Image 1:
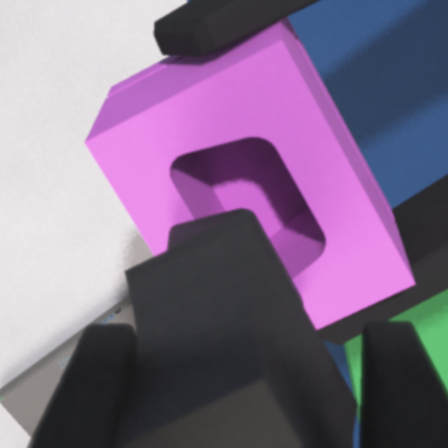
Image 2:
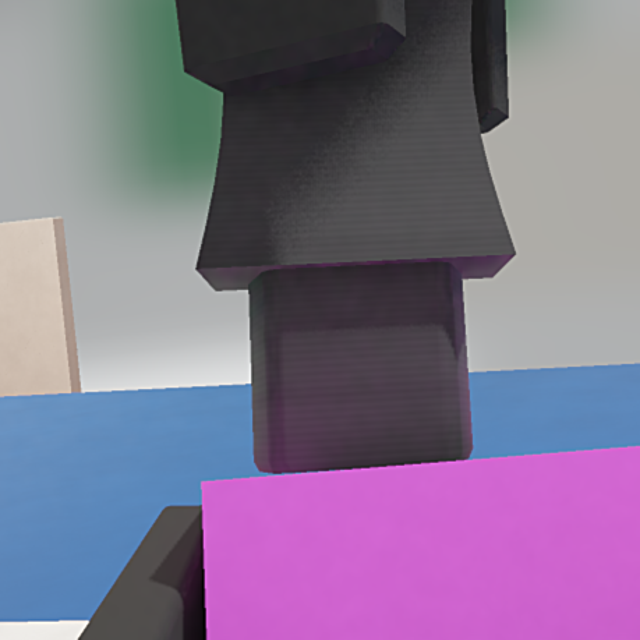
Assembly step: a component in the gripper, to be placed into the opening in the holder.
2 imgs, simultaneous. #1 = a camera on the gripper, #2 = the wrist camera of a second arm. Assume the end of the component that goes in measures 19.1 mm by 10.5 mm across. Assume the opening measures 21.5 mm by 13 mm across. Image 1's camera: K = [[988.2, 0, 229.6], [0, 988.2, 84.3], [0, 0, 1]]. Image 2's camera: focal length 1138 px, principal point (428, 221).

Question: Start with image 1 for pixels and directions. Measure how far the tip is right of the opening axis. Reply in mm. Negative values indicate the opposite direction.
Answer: -1.3
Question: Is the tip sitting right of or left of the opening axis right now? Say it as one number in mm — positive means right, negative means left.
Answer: -1.3
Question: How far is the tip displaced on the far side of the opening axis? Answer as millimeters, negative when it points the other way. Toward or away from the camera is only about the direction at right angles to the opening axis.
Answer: +7.5
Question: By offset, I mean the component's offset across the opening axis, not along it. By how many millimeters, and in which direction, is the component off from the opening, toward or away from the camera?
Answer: 7.5 mm away from the camera
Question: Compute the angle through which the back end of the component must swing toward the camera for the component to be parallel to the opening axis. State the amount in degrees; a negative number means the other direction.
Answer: -2
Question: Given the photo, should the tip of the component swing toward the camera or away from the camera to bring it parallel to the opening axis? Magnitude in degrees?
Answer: toward, 2°
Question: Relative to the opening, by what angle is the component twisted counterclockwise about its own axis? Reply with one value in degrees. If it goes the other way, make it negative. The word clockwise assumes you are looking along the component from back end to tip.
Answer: -1
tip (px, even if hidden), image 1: (240, 272)
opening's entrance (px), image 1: (252, 214)
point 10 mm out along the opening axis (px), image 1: (252, 252)
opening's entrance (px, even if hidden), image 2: (441, 465)
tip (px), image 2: (365, 466)
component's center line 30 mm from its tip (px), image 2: (349, 118)
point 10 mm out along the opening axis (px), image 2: (431, 340)
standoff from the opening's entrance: 0.5 mm
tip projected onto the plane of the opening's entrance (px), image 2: (366, 472)
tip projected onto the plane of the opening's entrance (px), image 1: (240, 270)
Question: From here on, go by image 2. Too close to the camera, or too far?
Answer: Too far.
